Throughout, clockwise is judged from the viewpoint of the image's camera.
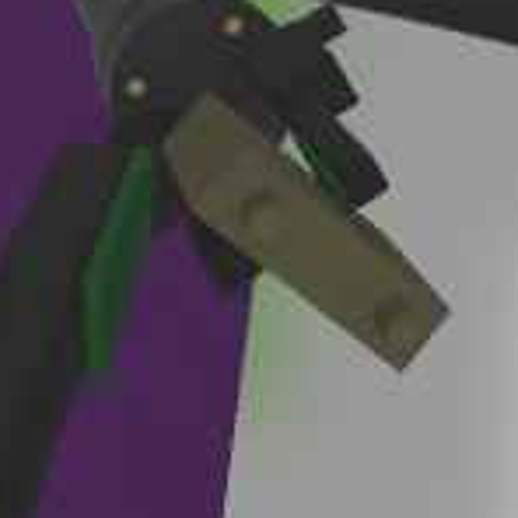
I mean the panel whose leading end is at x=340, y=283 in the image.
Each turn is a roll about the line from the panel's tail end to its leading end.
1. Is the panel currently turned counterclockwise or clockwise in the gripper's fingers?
Counterclockwise
